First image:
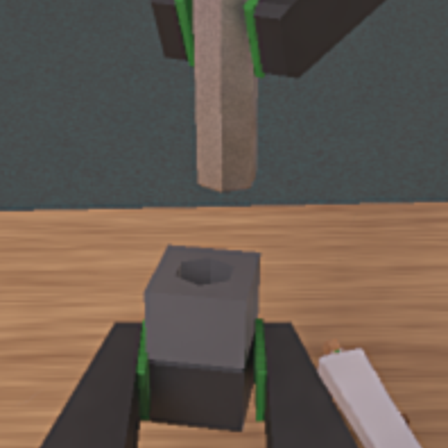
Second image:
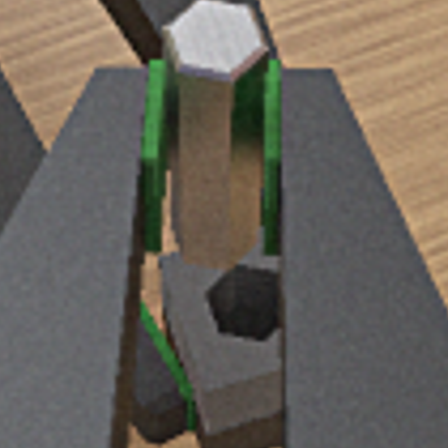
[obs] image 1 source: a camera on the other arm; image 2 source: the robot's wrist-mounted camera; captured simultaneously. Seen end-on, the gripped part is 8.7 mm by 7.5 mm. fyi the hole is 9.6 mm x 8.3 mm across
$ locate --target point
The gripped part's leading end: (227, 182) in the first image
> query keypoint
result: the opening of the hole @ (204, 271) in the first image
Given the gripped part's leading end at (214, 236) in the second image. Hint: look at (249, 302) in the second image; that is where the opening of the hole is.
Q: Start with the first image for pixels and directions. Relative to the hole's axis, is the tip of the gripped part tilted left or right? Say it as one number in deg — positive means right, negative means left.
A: +1
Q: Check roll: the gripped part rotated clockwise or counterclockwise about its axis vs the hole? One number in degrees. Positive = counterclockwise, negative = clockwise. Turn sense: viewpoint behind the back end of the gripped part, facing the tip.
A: -1
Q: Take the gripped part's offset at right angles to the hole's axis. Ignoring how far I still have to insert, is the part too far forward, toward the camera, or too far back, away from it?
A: It's too far forward.
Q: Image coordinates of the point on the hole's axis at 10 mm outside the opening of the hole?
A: (204, 208)
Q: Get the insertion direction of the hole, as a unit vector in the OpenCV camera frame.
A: [-0.01, 0.83, 0.55]
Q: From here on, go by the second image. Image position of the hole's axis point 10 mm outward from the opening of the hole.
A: (250, 258)
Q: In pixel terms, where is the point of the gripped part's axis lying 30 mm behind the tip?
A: (215, 53)
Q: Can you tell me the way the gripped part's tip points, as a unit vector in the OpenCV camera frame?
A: [-0.03, 0.51, 0.86]
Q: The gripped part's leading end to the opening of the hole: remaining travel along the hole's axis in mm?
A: 15 mm
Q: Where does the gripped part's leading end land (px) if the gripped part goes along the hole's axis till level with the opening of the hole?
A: (214, 301)
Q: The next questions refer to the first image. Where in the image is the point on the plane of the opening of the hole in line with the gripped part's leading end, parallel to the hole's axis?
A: (225, 276)
